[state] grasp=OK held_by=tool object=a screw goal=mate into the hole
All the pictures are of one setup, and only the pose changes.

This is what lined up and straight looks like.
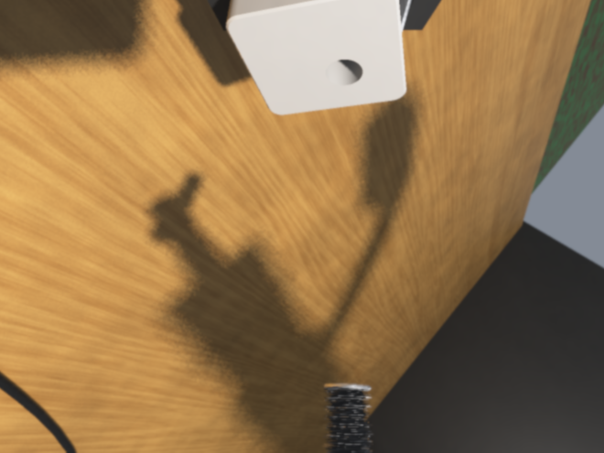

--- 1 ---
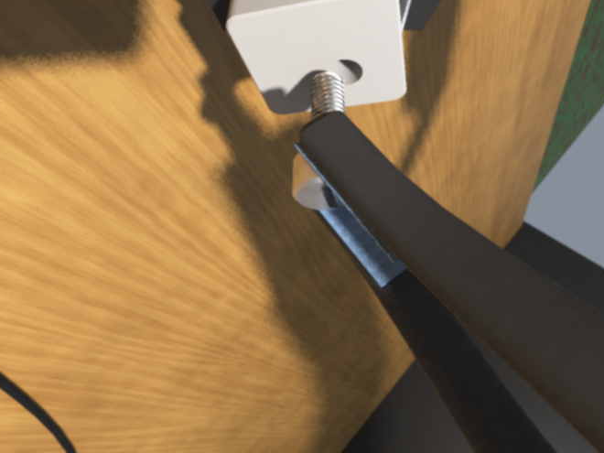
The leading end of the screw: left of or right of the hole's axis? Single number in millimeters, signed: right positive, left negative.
-3.9

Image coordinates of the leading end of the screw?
(327, 82)

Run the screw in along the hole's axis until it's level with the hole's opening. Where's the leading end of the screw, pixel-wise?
(327, 72)

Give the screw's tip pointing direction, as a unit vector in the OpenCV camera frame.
[0.01, -0.88, 0.47]

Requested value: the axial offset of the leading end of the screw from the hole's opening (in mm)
3.1 mm

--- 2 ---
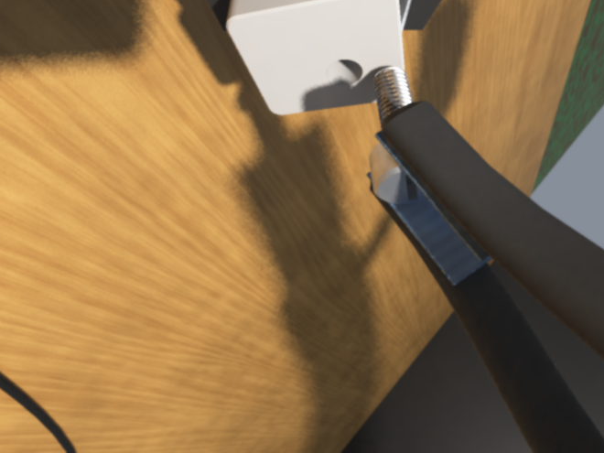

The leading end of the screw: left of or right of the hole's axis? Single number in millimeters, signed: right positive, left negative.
10.7

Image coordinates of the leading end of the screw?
(389, 78)

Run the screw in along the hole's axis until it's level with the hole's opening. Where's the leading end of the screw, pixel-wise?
(389, 72)

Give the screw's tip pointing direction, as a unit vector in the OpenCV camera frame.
[-0.04, -0.84, 0.53]

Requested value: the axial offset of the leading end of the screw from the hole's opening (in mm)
2.0 mm

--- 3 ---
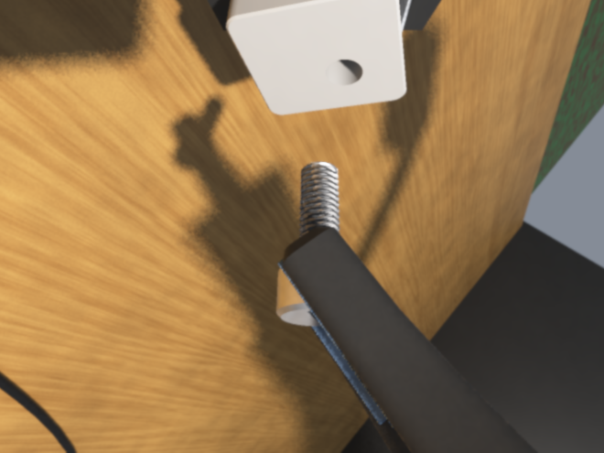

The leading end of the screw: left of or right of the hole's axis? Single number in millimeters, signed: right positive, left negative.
-5.4

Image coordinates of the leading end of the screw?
(319, 170)

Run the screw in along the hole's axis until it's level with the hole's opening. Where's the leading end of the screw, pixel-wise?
(321, 72)

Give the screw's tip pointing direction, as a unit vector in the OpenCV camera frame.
[0.01, -0.86, 0.51]

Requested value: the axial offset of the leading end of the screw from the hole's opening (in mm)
27.2 mm

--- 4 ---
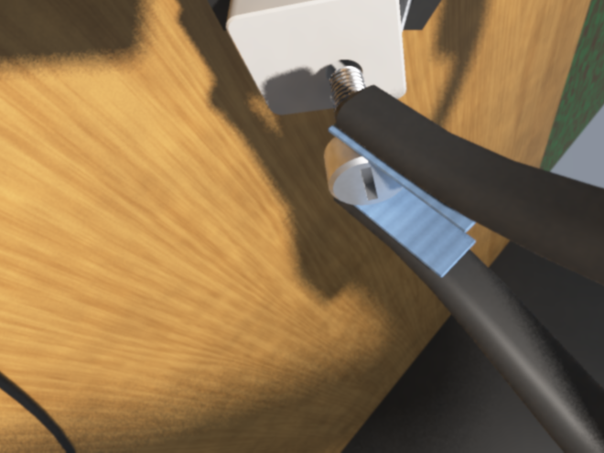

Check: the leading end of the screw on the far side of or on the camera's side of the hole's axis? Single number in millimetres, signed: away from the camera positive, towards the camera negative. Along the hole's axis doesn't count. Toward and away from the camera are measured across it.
-2.9

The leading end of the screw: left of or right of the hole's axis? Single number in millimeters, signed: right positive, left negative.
0.5

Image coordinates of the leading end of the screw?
(346, 79)

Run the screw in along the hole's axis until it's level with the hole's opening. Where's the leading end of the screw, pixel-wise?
(346, 64)

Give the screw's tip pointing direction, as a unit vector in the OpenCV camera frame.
[-0.09, -0.79, 0.61]

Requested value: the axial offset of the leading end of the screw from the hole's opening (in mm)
4.7 mm

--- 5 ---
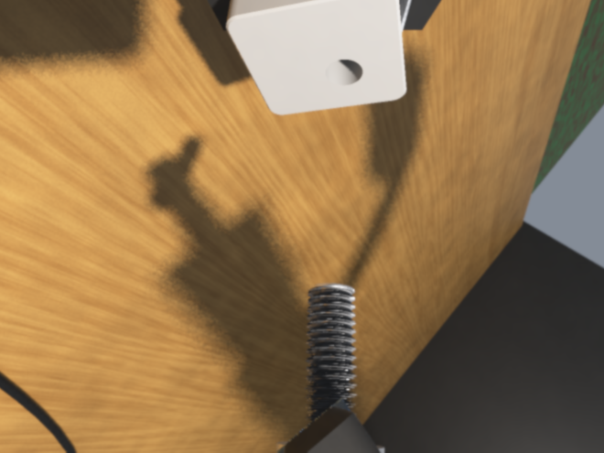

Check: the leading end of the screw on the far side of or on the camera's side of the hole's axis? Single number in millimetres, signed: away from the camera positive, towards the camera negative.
-6.3

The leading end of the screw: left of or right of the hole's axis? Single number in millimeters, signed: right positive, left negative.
-2.6

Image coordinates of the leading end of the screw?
(331, 289)

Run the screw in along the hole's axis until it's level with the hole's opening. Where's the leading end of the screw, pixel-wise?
(332, 53)

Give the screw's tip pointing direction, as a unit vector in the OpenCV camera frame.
[0.03, -0.88, 0.48]

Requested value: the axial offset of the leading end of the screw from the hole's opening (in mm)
53.5 mm

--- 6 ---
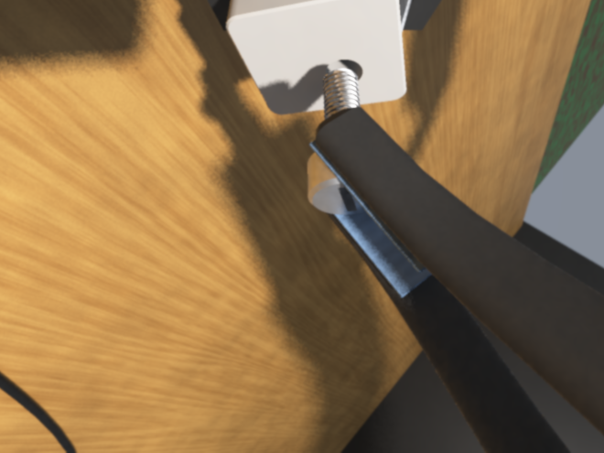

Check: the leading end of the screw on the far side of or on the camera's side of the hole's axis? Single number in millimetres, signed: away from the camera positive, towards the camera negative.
-4.4

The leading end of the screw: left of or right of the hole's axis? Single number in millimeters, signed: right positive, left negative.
-0.9

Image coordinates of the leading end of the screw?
(340, 79)

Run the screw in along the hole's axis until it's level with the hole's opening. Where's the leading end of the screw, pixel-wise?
(340, 59)

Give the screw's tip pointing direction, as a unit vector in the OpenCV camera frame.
[-0.01, -0.87, 0.49]

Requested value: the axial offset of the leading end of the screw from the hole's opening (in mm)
6.0 mm

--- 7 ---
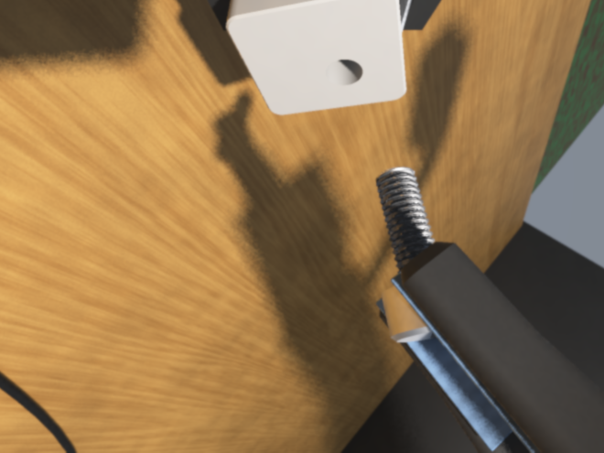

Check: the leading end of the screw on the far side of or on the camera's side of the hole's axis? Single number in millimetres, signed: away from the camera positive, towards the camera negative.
-2.2

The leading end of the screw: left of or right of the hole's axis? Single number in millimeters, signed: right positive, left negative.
9.9

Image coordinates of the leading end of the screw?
(394, 175)

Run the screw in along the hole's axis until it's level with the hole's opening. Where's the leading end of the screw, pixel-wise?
(386, 62)

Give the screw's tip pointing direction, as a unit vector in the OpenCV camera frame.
[-0.15, -0.88, 0.45]

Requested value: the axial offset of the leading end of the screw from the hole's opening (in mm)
30.0 mm
